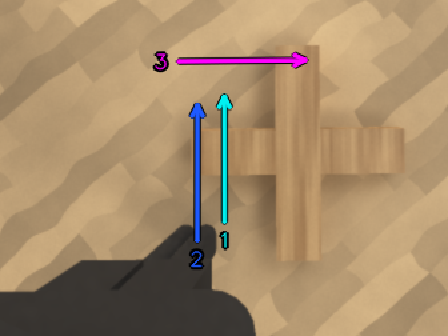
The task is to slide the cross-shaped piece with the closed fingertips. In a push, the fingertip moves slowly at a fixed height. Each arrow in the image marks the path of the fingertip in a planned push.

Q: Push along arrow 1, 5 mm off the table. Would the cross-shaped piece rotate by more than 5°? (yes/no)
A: yes
